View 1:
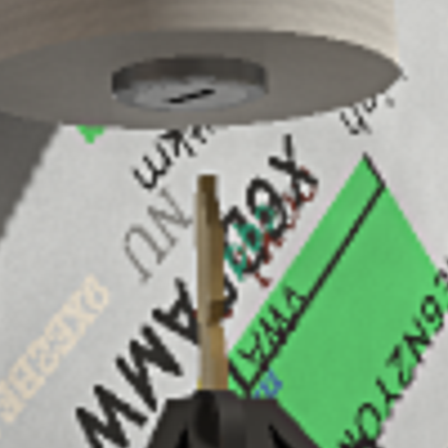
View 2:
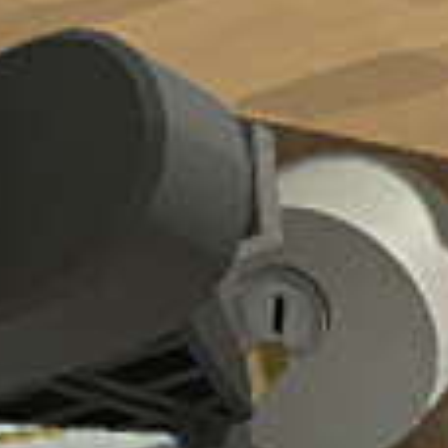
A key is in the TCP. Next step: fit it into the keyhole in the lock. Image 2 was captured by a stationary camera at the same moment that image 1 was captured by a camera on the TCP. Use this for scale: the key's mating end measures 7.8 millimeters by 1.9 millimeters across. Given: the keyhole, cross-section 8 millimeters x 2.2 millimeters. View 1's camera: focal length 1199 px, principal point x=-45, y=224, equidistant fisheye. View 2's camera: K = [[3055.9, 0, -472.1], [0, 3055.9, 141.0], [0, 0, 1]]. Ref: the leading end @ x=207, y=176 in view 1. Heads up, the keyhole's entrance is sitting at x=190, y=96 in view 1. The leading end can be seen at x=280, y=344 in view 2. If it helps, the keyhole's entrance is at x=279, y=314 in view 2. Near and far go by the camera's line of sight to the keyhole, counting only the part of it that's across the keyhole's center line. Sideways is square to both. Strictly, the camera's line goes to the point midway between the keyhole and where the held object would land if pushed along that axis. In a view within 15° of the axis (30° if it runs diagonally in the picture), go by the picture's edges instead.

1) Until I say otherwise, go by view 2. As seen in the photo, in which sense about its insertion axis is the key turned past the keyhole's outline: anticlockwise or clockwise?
anticlockwise
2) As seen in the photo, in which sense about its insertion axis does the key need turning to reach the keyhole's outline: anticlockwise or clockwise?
clockwise
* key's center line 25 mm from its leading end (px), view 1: x=213, y=381
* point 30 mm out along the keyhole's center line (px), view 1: x=197, y=346
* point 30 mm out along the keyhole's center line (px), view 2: x=220, y=373
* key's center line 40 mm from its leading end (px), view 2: x=200, y=424
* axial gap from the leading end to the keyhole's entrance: 9 mm
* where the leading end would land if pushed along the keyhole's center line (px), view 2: x=297, y=326
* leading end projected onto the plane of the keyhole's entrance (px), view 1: x=204, y=102
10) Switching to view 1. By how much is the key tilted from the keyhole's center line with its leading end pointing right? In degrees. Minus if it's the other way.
-1
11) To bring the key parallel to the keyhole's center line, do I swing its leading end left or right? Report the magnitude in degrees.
right, 1°
